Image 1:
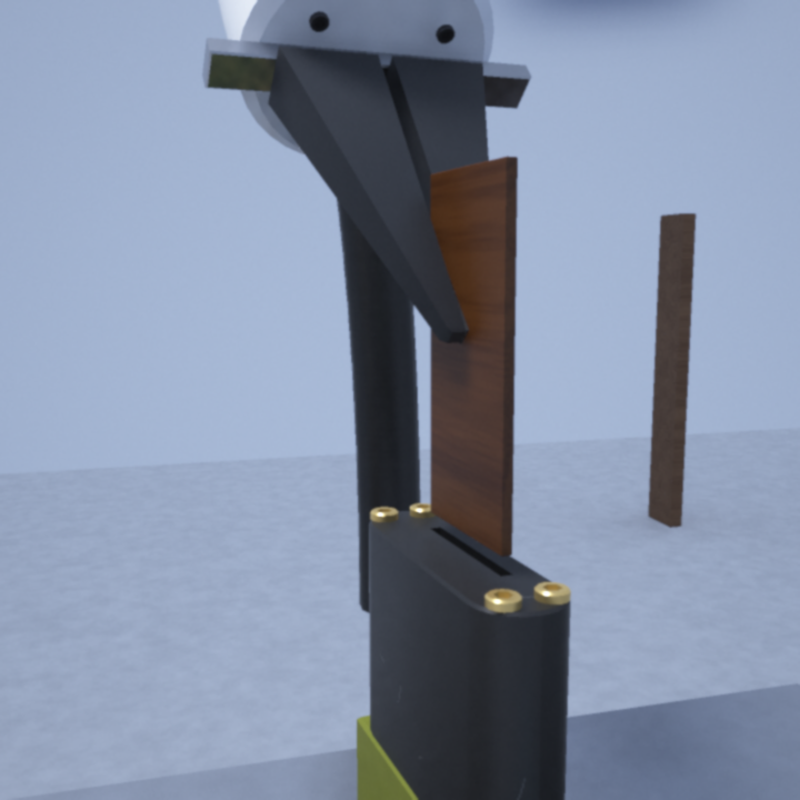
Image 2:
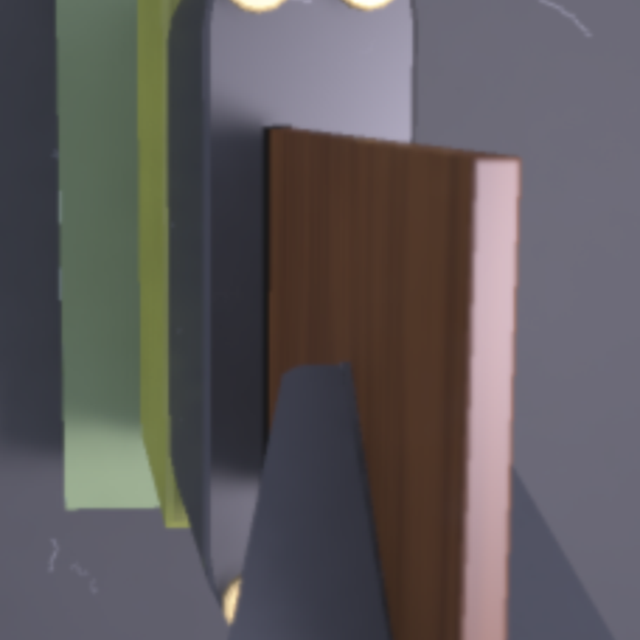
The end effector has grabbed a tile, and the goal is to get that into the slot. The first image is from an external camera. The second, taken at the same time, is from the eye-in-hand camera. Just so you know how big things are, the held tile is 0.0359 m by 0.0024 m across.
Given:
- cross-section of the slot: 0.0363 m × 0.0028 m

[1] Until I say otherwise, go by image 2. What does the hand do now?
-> It's lined up and straight, so guide it straight in.
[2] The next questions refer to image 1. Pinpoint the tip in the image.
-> x=468, y=532
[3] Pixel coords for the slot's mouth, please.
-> x=468, y=549
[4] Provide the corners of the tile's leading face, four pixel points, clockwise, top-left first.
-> x=430, y=512, x=439, y=511, x=512, y=555, x=501, y=557
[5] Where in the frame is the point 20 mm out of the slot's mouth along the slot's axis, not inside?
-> x=469, y=461
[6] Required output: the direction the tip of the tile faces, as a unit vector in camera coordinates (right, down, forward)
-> [0.00, 0.99, 0.15]
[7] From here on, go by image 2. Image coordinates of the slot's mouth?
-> x=276, y=310
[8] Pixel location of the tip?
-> x=282, y=315
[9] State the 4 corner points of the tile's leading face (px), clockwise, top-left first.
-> x=270, y=128, x=296, y=128, x=293, y=495, x=268, y=495
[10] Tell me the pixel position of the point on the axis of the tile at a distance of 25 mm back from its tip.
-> x=323, y=353
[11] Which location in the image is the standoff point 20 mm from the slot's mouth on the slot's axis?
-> x=305, y=338
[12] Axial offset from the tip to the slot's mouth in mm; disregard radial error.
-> 4.0 mm
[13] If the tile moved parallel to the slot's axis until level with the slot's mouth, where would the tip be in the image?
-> x=277, y=310
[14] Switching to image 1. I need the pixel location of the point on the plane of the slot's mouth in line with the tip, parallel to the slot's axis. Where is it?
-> x=467, y=549
